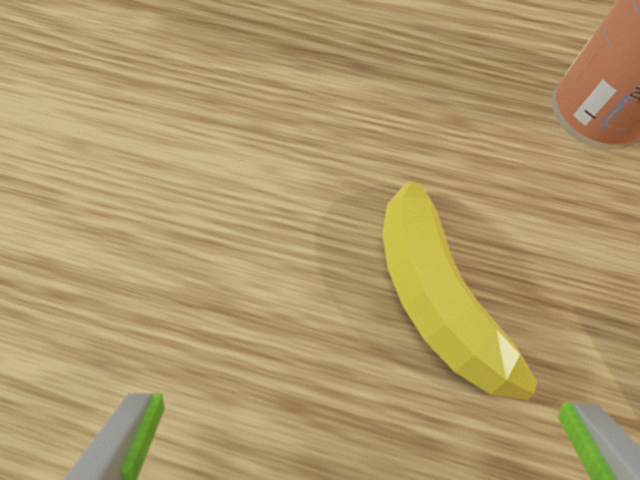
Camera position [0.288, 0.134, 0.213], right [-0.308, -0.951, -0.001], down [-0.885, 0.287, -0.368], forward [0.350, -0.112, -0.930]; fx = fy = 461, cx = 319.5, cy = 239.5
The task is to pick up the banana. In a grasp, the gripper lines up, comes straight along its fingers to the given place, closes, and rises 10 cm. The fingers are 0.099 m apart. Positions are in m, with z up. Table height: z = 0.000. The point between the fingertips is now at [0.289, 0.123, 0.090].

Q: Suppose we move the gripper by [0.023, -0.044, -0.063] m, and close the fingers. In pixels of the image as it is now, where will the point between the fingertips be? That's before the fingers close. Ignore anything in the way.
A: [430, 317]

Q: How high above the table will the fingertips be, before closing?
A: 0.026 m

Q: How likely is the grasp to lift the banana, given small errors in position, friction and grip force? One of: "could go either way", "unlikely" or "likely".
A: unlikely

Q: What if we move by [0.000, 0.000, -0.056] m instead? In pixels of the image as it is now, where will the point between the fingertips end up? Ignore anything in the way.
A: [348, 410]

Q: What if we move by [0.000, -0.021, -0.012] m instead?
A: [426, 381]
